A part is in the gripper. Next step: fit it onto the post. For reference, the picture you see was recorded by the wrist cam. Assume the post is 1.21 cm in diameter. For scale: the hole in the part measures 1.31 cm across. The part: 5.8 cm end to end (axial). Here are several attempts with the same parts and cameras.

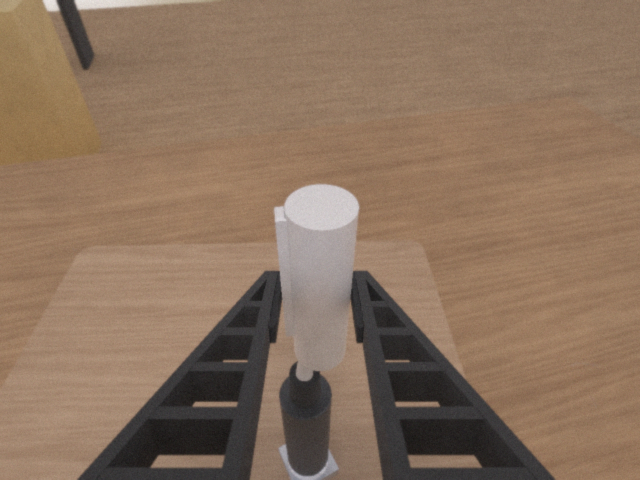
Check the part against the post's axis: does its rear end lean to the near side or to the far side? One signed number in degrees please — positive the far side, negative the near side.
0.0

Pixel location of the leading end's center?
(320, 348)

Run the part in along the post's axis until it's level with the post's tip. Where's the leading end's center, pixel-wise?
(319, 358)

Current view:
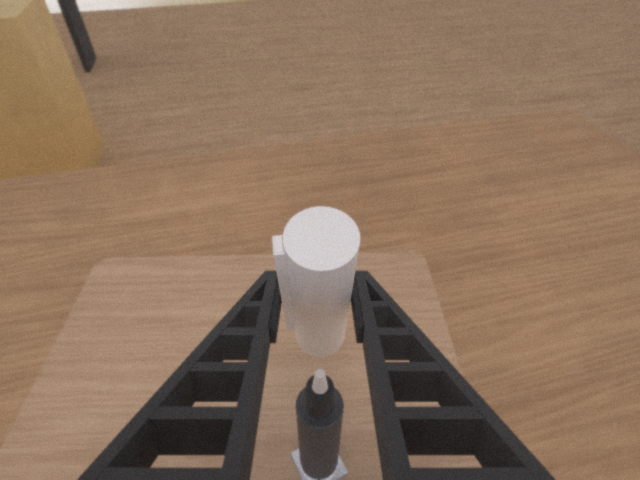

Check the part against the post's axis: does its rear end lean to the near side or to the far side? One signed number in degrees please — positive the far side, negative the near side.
-13.9

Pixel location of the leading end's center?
(320, 333)

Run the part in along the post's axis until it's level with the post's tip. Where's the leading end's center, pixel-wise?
(319, 366)
